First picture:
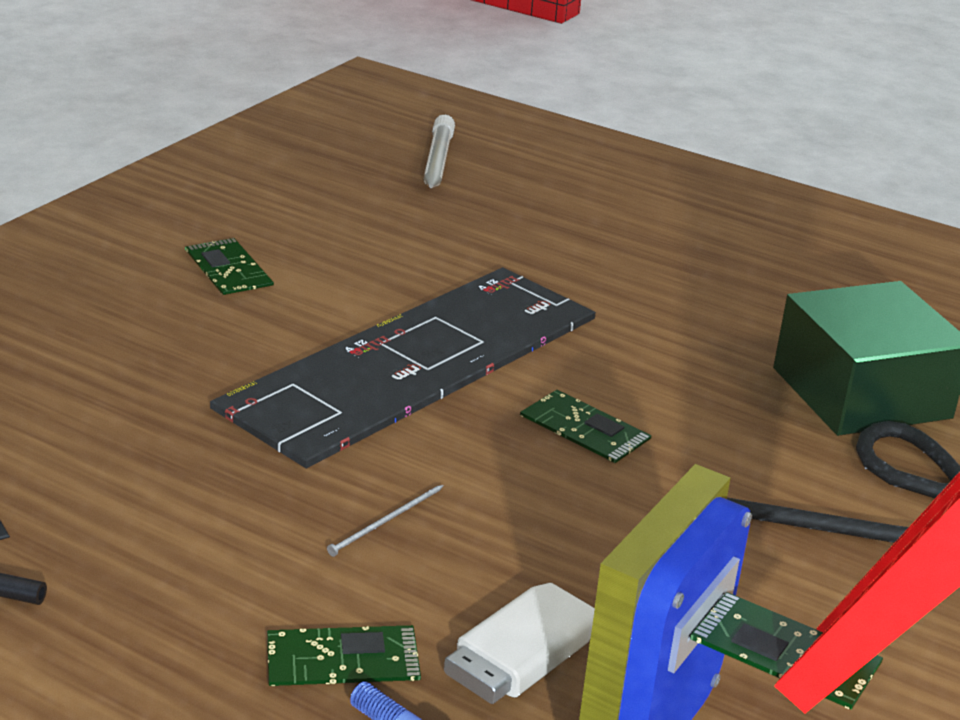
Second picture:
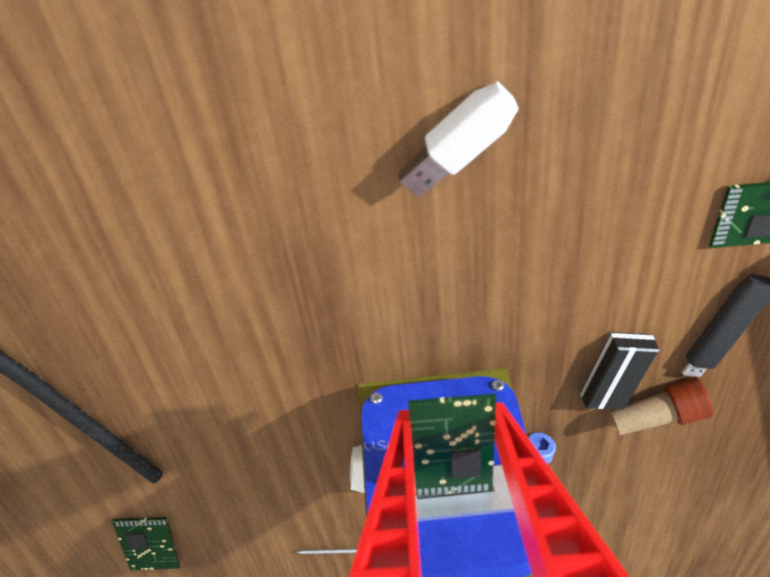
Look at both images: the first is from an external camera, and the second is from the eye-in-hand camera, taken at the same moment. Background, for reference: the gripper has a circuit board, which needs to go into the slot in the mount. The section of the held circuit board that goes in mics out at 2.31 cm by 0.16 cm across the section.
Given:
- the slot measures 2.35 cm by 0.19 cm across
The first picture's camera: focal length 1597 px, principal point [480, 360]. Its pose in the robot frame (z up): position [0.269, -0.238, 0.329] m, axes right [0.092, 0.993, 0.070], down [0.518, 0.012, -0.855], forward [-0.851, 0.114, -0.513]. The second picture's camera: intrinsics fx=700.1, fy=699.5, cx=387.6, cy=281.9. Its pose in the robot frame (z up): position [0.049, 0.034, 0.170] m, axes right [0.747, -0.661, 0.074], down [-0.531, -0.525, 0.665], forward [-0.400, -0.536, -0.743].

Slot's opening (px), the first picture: [707, 614]
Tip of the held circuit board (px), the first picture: [708, 614]
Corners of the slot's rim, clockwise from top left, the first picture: [726, 589], [725, 595], [688, 641], [689, 635]
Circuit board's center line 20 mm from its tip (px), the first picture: [777, 644]
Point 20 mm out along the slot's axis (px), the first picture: [776, 644]
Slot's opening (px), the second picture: [454, 491]
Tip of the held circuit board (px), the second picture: [454, 491]
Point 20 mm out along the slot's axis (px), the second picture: [453, 453]
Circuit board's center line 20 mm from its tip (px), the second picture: [453, 453]
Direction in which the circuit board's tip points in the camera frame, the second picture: [0.08, 0.74, 0.67]
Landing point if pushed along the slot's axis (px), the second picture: [454, 491]
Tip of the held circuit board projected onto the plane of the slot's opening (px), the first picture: [707, 614]
